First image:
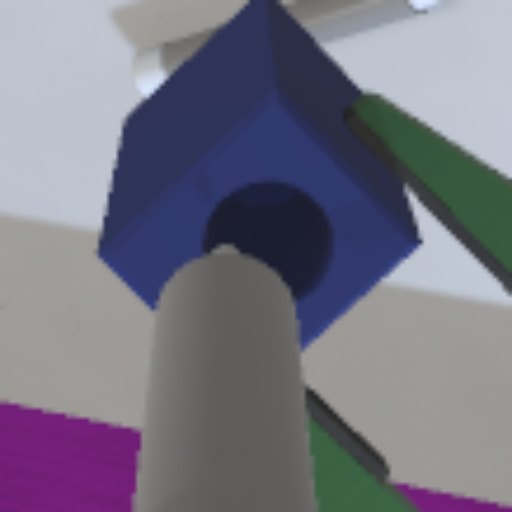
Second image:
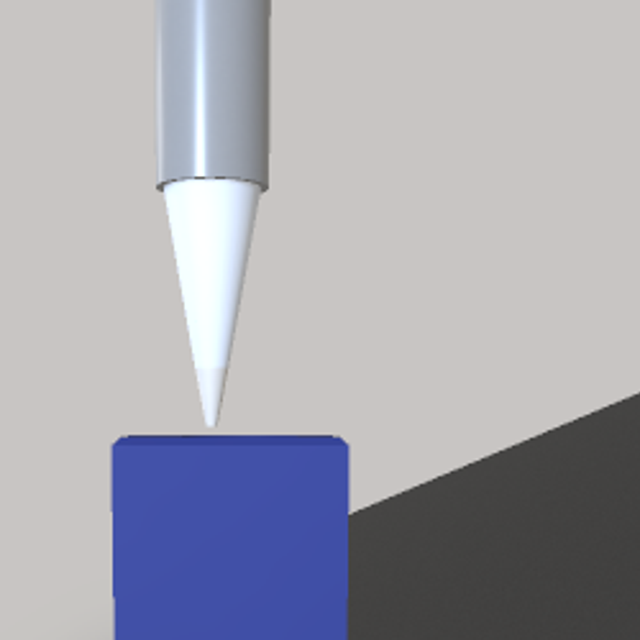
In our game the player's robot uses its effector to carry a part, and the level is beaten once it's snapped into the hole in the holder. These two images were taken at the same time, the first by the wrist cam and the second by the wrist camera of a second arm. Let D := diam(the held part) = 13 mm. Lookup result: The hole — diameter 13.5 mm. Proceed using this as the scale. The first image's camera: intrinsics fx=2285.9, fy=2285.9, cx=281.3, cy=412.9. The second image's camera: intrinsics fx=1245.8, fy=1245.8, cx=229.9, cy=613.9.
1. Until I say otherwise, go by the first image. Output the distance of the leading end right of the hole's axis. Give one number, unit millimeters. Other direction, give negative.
-4.3
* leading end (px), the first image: (226, 249)
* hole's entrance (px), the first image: (268, 245)
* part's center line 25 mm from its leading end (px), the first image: (226, 315)
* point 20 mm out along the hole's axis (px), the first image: (272, 298)
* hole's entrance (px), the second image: (239, 435)
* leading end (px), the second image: (211, 426)
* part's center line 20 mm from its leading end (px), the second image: (212, 251)
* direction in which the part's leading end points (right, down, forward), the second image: [-0.01, 0.99, 0.15]
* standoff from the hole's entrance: 1.0 mm
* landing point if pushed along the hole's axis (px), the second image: (211, 435)
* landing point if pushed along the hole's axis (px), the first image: (226, 246)
